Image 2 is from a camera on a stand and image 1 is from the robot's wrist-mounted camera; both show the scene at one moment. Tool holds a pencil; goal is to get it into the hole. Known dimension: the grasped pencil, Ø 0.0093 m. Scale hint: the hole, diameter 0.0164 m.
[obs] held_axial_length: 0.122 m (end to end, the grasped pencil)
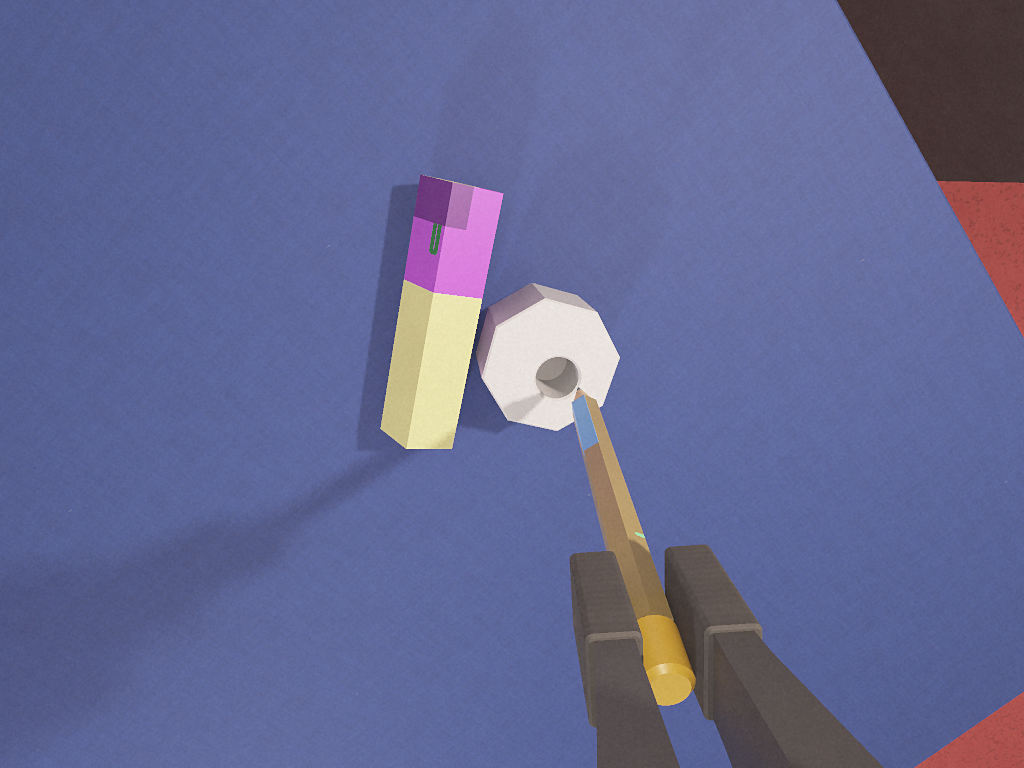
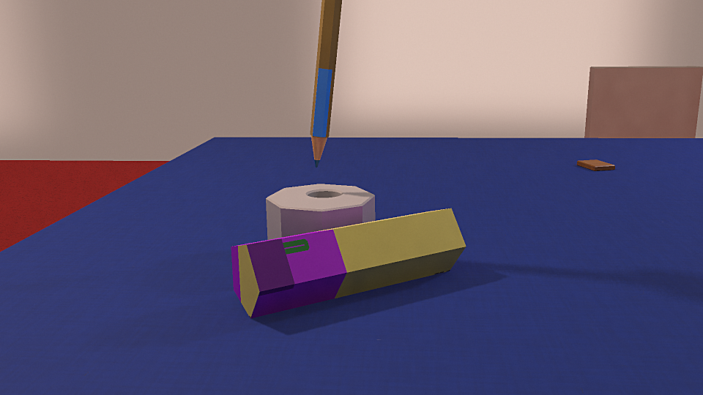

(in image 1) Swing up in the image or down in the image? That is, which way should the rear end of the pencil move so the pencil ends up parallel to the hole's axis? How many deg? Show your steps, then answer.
Leading end at (578, 388)
50 mm back along its center line: (600, 460)
If it were straight, that would be at (621, 451)
The difference has a component of 8.6 px down in the image
At about 3.28 px/mm, that's 8.6 / 3.28 = 2.6 mm
Its rear end leans asin(2.6 / 50) = 3° that way, so its leading end points up in the image
Answer: Up, 3°
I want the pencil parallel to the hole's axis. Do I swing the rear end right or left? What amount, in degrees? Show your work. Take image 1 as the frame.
Leading end at (578, 388)
50 mm back along its center line: (600, 460)
If it were straight, that would be at (621, 451)
The difference has a component of 20.2 px left
At about 3.55 px/mm, that's 20.2 / 3.55 = 5.7 mm
Its rear end leans asin(5.7 / 50) = 7° that way, so its leading end points right
Answer: Right, 7°
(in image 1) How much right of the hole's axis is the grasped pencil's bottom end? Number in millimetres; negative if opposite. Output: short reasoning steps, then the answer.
Leading end at (578, 388), hole at (557, 378)
Gap along the axis ≈ 12.2 mm
Pushed straight in, it lands at (571, 377)
Its miss has a component of 13.5 px right
Scale that way ≈ 2.64 px/mm
Offset = 13.5 / 2.64 = 5.1 mm
Answer: 5.1
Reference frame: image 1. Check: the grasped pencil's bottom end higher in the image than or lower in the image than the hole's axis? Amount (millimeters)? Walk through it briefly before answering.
Leading end at (578, 388), hole at (557, 378)
Gap along the axis ≈ 12.2 mm
Pushed straight in, it lands at (571, 377)
Its miss has a component of 1.1 px up in the image
Scale that way ≈ 2.54 px/mm
Offset = 1.1 / 2.54 = 0.4 mm
Answer: Higher, 0.4 mm
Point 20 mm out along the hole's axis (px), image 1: (569, 398)
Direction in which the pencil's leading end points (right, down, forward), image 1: [-0.01, -0.39, 0.92]
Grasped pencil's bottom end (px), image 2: (316, 167)
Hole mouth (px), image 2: (324, 193)
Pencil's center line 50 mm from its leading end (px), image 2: (326, 63)
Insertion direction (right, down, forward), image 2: [0.01, 0.97, 0.25]
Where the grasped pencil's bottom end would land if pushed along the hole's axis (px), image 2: (317, 191)
